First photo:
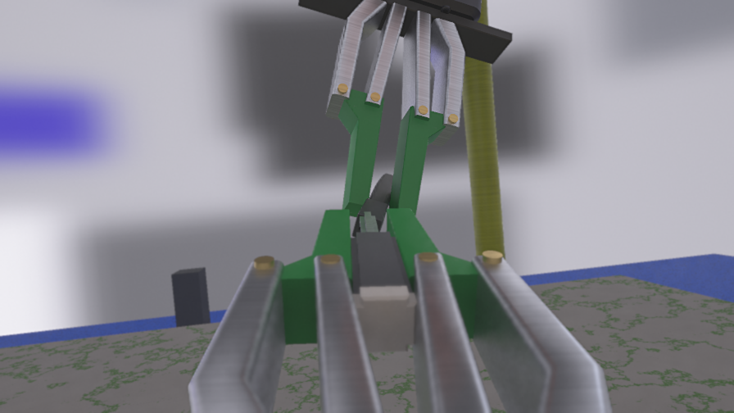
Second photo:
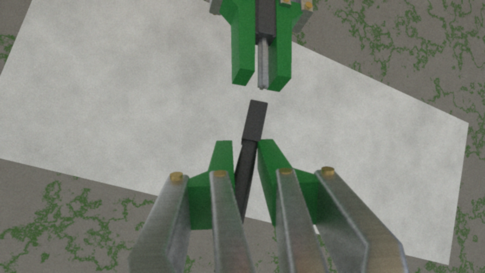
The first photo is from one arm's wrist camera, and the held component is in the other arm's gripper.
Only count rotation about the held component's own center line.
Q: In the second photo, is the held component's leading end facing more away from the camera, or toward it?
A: away
